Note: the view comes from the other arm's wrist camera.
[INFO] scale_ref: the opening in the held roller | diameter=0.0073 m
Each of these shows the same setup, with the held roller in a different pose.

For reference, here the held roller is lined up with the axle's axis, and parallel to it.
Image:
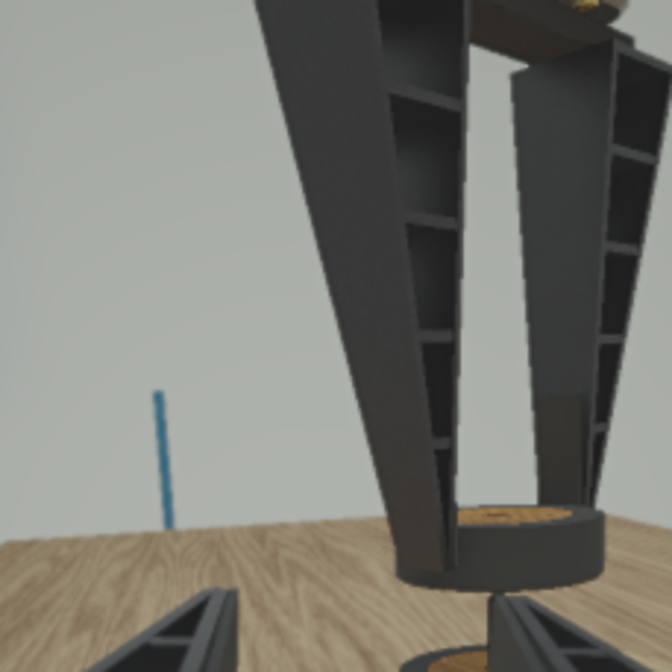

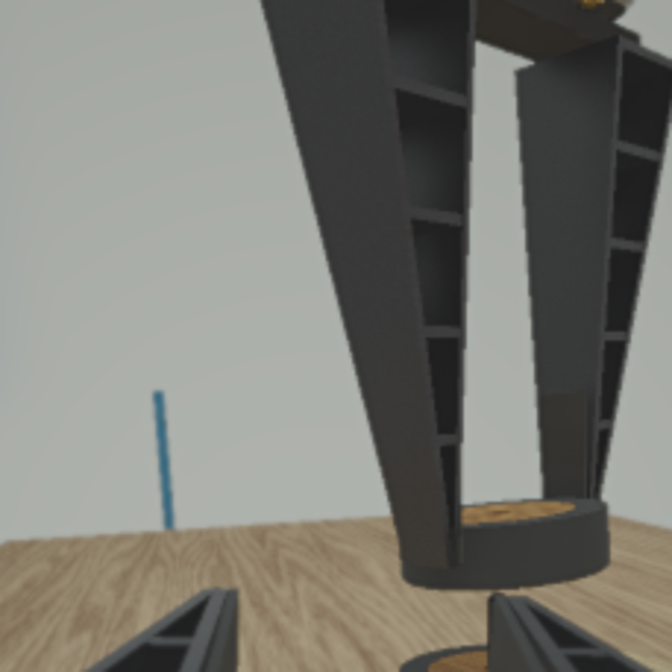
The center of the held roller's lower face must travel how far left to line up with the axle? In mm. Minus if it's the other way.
1.4
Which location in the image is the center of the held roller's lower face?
(504, 571)
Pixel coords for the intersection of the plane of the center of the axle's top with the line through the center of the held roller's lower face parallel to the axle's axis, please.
(504, 593)

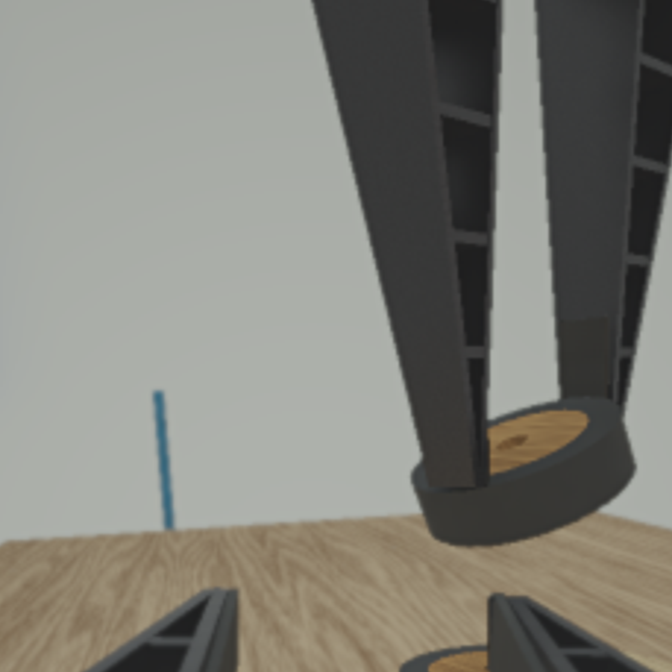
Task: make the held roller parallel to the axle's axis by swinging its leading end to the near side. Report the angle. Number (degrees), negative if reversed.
16
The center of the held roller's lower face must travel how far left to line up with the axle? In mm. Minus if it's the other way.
7.4
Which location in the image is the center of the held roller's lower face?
(529, 497)
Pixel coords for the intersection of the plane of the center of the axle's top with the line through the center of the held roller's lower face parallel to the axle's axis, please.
(530, 593)

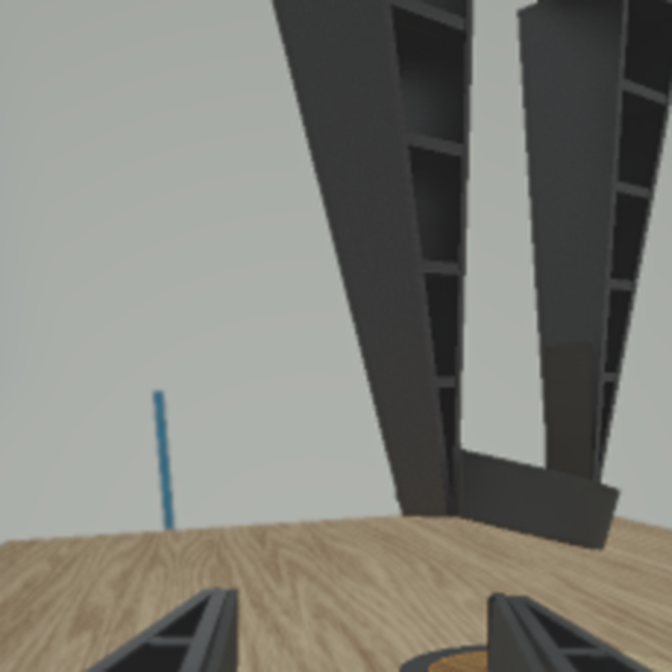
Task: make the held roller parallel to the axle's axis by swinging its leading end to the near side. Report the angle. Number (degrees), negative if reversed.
-6
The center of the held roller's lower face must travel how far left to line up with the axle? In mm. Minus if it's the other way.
-0.1
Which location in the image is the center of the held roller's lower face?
(496, 525)
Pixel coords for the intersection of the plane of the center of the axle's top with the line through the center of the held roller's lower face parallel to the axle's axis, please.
(497, 598)

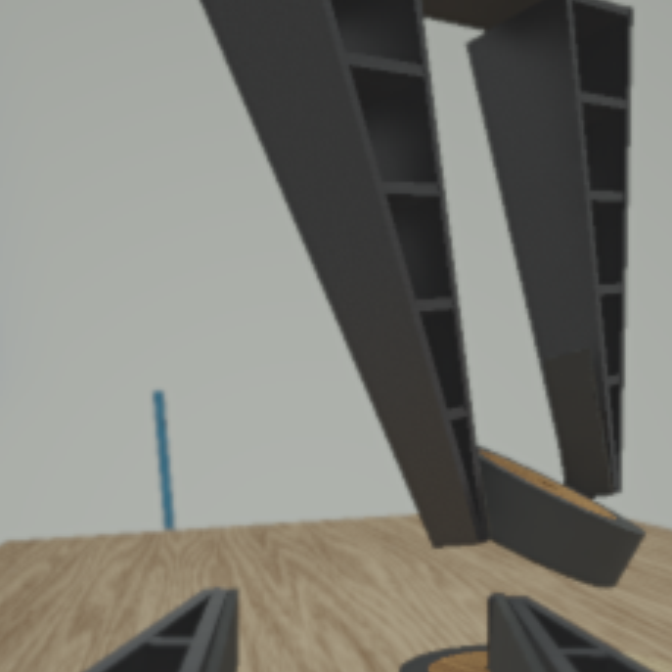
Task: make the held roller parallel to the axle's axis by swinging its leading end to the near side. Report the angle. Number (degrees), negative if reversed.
1
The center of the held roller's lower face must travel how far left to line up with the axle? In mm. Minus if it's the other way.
4.6
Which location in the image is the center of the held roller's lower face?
(517, 538)
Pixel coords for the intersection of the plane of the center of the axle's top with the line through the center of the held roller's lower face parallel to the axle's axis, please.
(518, 596)

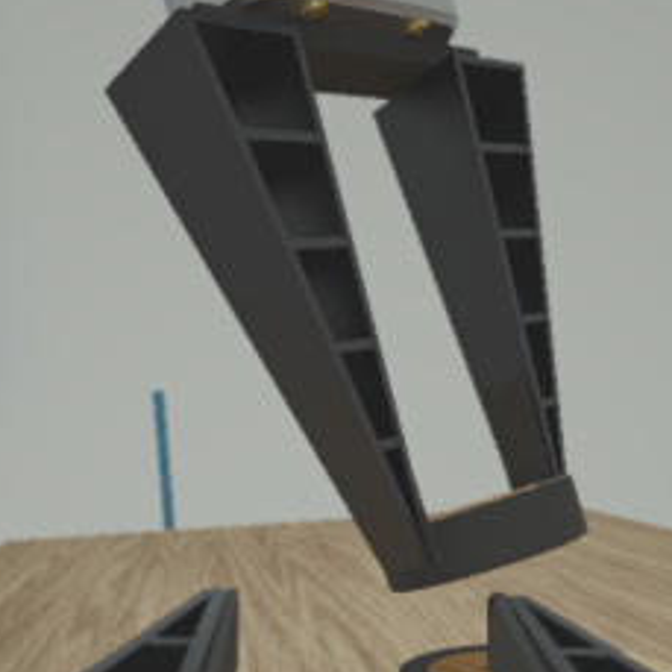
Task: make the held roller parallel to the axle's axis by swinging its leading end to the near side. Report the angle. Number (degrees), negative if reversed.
-4
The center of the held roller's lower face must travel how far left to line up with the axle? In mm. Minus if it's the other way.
-2.3
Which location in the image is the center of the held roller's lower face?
(487, 562)
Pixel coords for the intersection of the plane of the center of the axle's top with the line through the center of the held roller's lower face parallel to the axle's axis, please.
(488, 592)

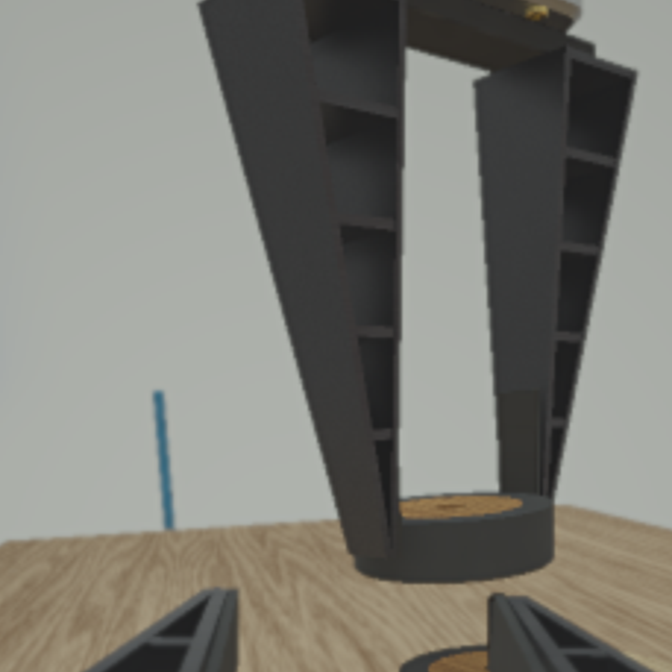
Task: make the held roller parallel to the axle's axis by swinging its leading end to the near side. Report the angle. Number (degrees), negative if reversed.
2
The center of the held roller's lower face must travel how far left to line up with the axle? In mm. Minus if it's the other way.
-10.6
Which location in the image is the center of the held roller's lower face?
(452, 562)
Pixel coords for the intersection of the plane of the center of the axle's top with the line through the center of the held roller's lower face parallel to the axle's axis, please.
(453, 589)

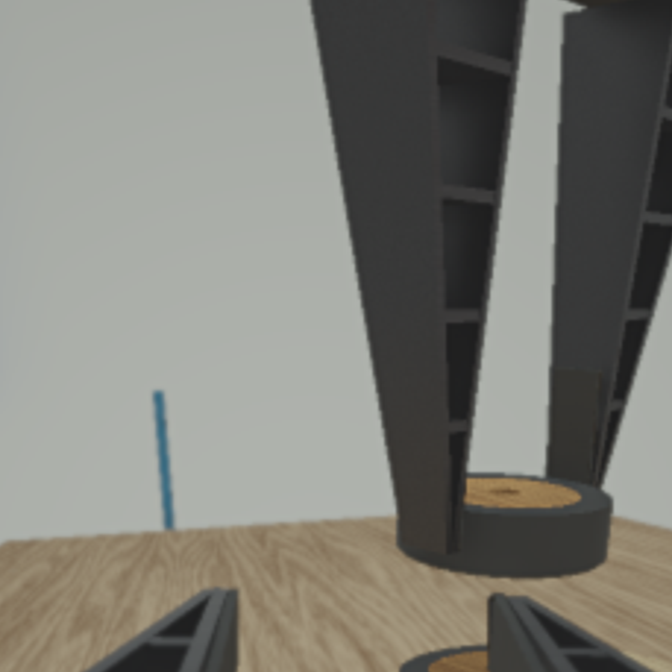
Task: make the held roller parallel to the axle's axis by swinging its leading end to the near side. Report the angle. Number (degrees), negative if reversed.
6
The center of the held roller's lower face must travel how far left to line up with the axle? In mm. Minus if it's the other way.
0.4
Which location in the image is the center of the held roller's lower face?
(499, 550)
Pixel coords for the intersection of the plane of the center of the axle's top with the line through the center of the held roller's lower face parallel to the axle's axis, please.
(500, 594)
